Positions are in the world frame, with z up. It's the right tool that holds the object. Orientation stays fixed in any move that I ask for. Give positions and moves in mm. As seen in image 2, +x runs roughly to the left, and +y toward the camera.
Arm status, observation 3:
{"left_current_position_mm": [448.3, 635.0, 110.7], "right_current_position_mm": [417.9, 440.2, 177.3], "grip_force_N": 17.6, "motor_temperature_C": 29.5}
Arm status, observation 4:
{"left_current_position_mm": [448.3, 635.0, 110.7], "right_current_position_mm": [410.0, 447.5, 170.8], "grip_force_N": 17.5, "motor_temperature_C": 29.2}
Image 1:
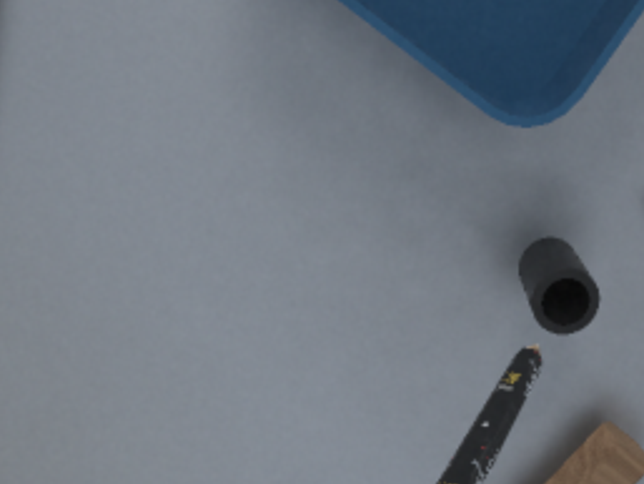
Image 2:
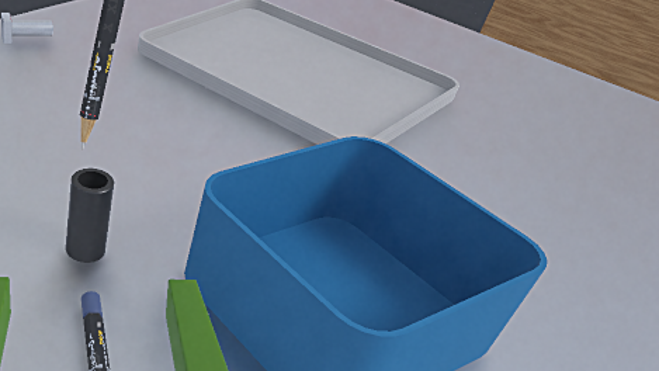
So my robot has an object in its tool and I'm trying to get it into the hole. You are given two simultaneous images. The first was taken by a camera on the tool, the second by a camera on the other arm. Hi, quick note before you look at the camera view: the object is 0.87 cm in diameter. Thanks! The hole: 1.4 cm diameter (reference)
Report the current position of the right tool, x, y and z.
[410.0, 447.5, 170.8]
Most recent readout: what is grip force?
17.5 N
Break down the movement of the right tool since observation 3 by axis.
[-7.9, 7.3, -6.5]
